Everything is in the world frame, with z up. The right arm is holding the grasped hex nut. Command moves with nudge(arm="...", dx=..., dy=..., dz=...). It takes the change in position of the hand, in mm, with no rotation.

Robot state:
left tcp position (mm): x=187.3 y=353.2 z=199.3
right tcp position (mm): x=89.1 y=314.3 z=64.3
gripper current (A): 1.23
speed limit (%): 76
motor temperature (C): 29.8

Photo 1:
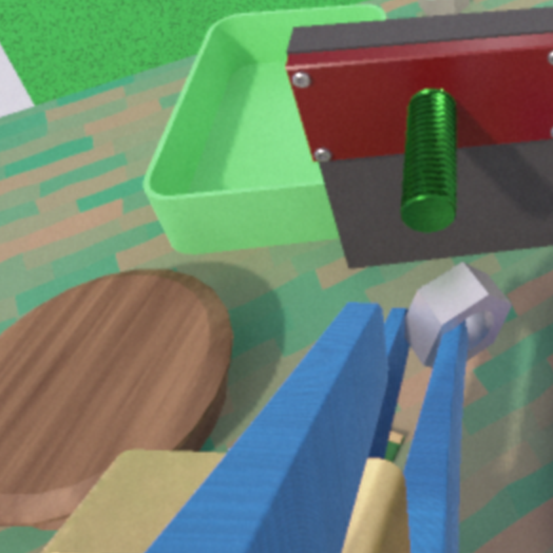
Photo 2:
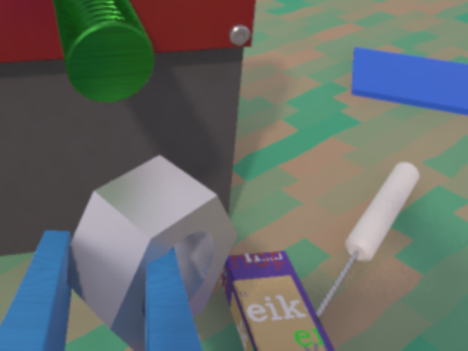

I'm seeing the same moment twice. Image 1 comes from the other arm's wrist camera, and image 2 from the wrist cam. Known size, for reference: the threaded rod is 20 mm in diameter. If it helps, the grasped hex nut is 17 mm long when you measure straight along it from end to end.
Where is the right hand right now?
x=89.1 y=314.3 z=64.3
